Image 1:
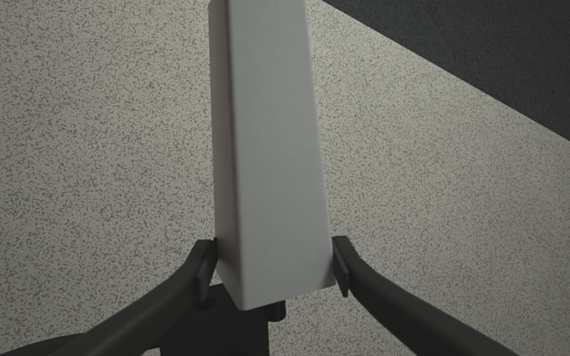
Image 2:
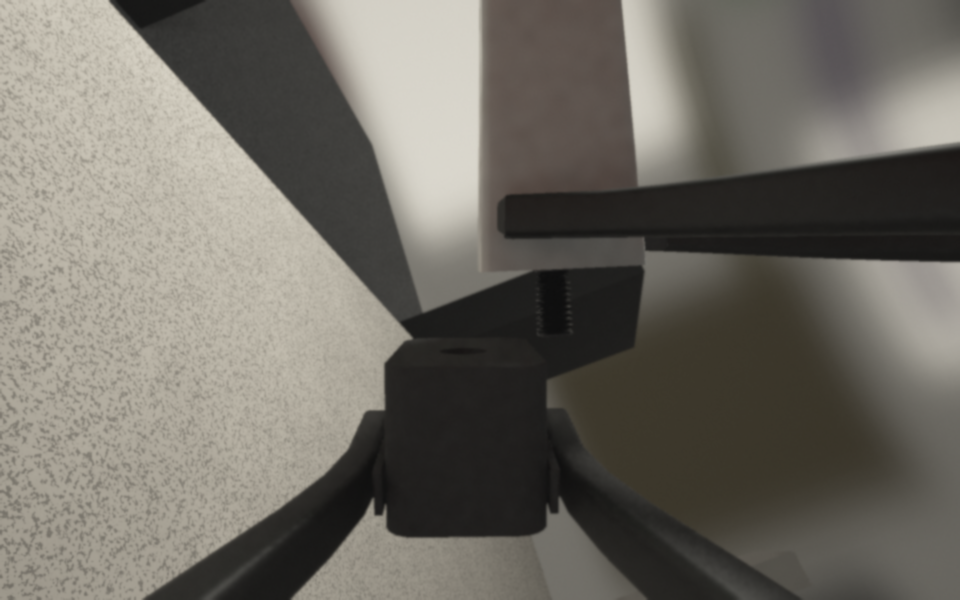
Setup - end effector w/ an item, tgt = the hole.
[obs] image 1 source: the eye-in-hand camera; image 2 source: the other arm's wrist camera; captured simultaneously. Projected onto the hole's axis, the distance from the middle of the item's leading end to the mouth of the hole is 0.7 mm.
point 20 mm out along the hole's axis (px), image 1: (200, 252)
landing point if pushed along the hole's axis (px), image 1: (275, 317)
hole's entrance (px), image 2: (463, 351)
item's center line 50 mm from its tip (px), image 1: (265, 169)
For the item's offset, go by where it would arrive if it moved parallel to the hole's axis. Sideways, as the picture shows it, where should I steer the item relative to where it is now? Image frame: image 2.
Further left
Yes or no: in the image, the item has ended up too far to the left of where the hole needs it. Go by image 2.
No
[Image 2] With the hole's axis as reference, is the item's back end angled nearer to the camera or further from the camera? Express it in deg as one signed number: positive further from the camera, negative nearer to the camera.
-1
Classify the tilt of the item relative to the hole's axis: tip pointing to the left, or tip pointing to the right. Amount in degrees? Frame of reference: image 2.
right, 2 degrees
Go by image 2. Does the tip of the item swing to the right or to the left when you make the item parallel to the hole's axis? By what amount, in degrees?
left, 2 degrees
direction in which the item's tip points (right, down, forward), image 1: [0.06, 0.99, 0.15]
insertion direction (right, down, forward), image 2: [0.01, 1.00, 0.05]
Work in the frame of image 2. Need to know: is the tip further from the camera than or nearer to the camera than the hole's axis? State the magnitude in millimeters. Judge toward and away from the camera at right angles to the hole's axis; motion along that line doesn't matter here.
further, 21.5 mm
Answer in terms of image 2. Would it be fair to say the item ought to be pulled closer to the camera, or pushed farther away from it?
pulled
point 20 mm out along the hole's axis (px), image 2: (462, 239)
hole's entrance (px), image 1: (204, 303)
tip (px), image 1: (275, 316)
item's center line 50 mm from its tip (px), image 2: (546, 98)
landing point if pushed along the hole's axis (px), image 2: (554, 337)
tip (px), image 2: (554, 334)
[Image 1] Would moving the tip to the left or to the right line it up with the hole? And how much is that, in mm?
left, 24.2 mm
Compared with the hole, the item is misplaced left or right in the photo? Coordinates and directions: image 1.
Right
